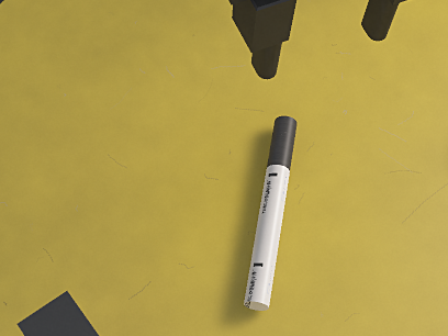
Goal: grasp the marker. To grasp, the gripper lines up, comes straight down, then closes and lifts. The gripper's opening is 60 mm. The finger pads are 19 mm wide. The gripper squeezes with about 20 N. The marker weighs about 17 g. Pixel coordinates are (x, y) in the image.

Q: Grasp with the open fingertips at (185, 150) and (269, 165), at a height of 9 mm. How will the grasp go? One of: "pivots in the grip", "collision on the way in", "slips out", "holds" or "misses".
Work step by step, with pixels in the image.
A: Way in: a finger hits the marker at (279, 165).
Answer: collision on the way in
